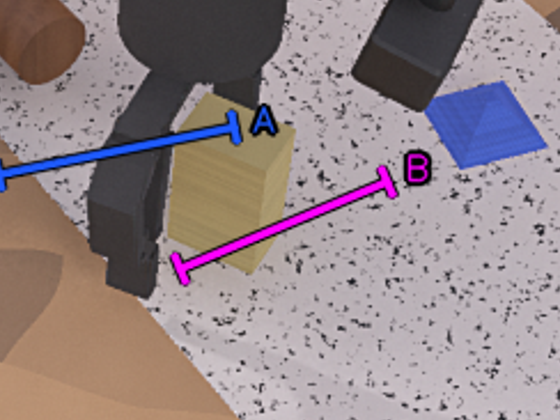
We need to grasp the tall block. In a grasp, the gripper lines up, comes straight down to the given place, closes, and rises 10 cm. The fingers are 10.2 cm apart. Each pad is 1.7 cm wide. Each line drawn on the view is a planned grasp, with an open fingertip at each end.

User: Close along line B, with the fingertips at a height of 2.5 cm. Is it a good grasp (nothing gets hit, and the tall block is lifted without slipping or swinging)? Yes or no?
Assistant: No
